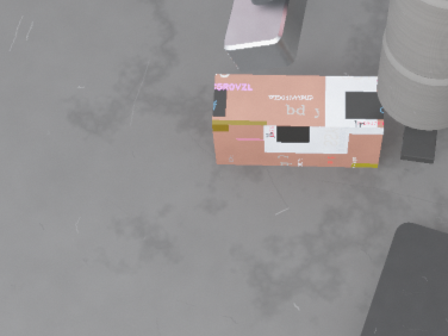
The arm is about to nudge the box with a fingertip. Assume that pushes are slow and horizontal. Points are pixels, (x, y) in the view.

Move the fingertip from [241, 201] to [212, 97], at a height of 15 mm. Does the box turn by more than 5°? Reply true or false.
true
